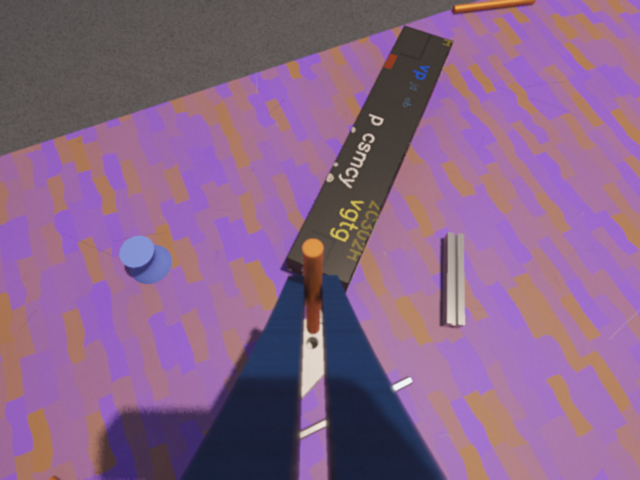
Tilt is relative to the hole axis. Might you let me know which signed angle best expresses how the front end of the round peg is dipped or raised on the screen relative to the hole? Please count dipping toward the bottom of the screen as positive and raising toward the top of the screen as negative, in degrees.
+8°

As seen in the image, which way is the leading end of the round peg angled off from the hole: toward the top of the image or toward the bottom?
bottom

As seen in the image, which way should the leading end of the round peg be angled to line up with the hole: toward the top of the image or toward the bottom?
top
